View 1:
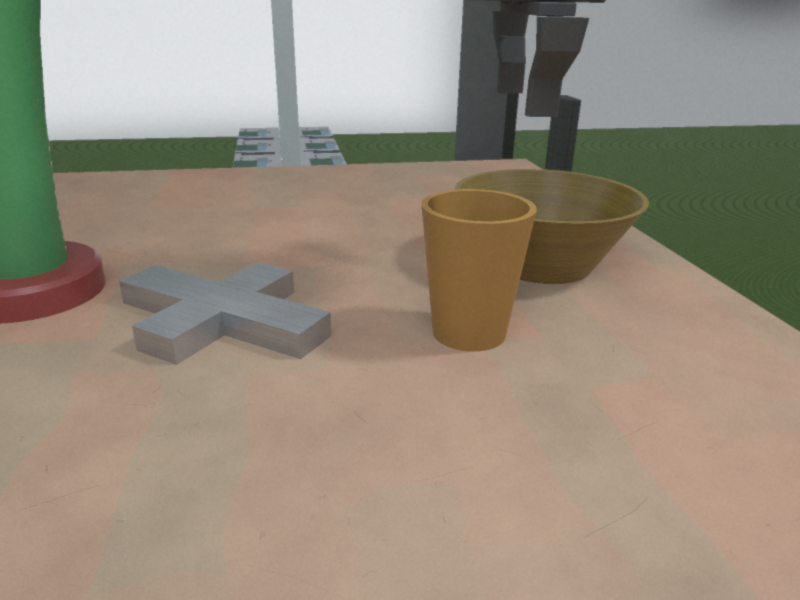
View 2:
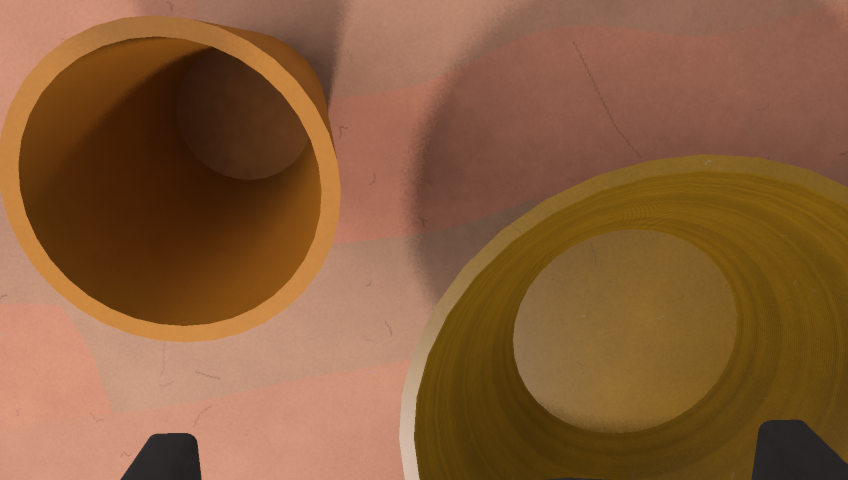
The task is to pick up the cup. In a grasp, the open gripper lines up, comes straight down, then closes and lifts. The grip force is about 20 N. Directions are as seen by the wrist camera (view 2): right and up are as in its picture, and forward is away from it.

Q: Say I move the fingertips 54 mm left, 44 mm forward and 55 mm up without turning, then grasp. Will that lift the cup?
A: Yes

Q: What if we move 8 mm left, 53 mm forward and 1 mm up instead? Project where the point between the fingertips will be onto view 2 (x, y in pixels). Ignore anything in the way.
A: [421, 396]

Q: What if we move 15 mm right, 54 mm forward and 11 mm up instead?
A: [534, 349]

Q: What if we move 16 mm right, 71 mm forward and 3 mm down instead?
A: [529, 401]

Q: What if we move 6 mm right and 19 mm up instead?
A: [523, 343]

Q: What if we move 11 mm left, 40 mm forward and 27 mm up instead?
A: [410, 274]
